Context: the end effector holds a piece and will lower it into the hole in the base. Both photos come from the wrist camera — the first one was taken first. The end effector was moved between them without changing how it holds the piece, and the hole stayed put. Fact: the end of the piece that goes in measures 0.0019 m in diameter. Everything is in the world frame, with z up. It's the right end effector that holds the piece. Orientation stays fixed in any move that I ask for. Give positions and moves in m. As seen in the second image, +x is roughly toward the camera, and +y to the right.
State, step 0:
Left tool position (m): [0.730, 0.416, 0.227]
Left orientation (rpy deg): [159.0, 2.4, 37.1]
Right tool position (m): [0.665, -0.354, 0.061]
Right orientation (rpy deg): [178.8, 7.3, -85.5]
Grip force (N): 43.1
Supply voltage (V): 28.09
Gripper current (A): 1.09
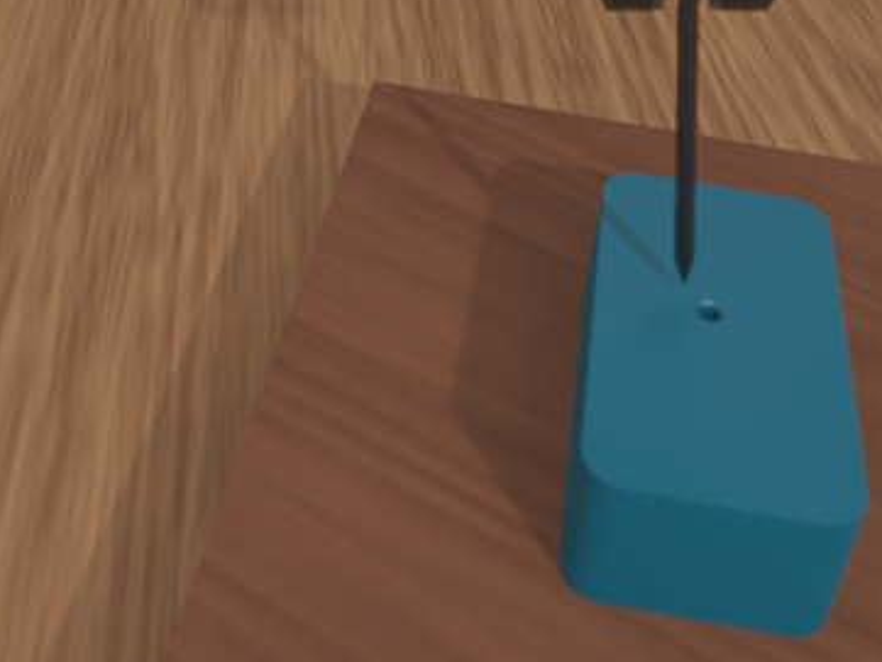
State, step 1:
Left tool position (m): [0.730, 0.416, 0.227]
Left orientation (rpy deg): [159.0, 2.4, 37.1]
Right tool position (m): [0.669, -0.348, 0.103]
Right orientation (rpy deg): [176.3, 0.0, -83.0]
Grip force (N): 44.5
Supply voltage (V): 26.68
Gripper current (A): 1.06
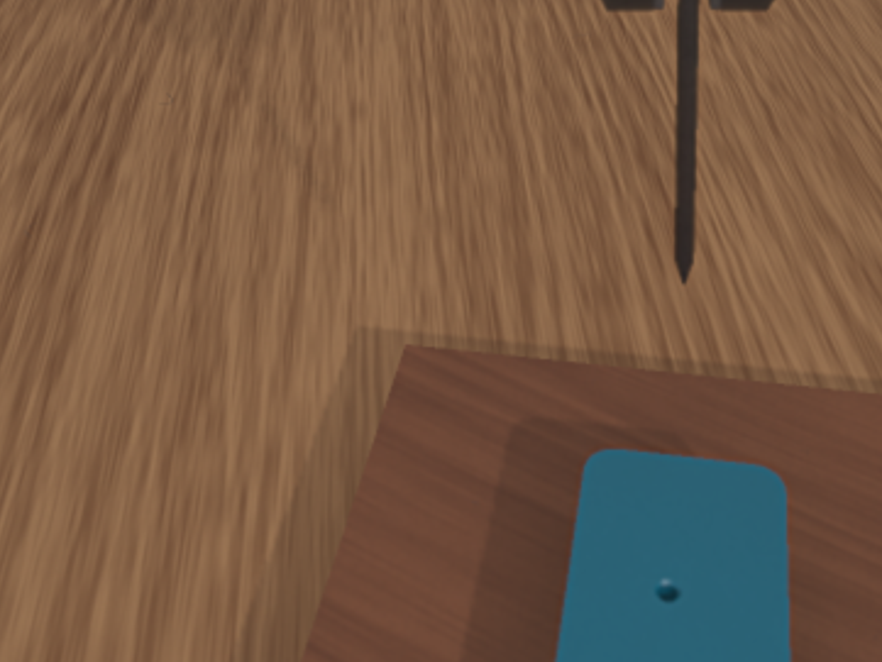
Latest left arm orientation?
[159.0, 2.4, 37.1]

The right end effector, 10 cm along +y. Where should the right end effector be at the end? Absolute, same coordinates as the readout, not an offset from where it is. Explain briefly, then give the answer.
Now at [0.669, -0.348, 0.103]
Move by [0.000, 0.100, 0.000]
x: 0.669 + 0.000 = 0.669
y: -0.348 + 0.100 = -0.248
z: 0.103 + 0.000 = 0.103
Final answer: [0.669, -0.248, 0.103]

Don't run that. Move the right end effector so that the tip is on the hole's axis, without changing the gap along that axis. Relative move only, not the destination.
[0.000, 0.000, 0.000]
